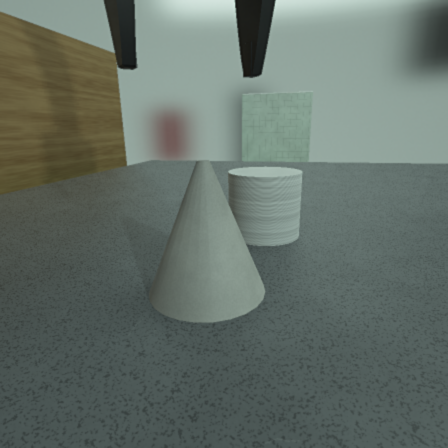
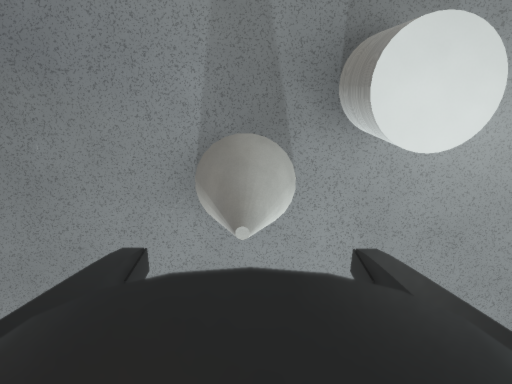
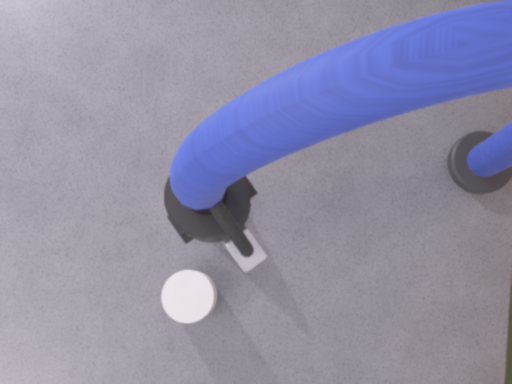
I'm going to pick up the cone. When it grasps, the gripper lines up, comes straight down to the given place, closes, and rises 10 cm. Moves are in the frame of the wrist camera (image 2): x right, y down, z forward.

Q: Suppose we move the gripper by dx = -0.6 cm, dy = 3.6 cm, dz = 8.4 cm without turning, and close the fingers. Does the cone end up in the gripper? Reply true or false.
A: false
